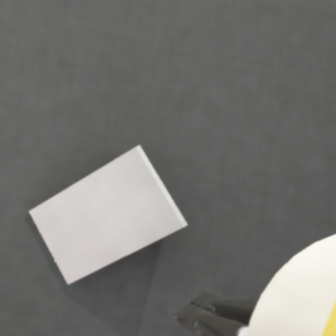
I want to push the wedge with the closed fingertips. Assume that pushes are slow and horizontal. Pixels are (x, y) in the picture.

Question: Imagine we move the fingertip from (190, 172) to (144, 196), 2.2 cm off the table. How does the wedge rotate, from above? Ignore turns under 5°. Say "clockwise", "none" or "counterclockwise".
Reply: none
